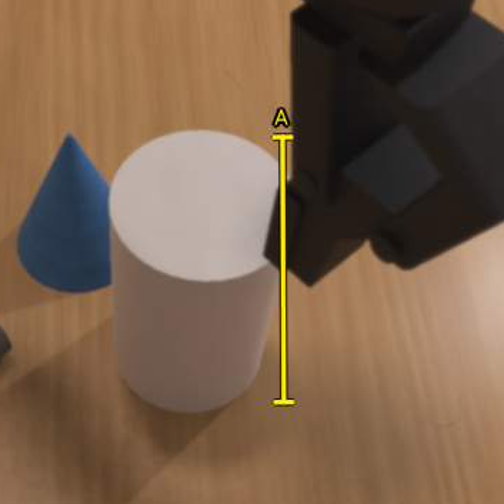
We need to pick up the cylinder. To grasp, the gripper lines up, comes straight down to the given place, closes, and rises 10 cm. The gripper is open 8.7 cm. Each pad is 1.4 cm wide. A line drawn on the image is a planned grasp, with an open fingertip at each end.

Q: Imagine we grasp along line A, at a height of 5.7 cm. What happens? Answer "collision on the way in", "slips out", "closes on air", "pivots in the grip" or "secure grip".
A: slips out
